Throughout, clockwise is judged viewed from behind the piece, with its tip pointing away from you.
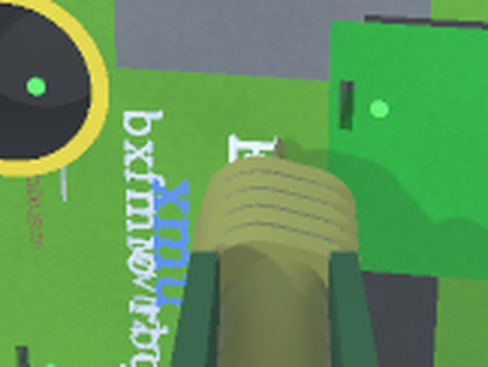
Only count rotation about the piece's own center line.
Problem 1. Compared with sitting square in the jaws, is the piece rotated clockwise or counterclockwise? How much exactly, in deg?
16° clockwise

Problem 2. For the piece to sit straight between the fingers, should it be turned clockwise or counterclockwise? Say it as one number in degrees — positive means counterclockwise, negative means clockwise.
16
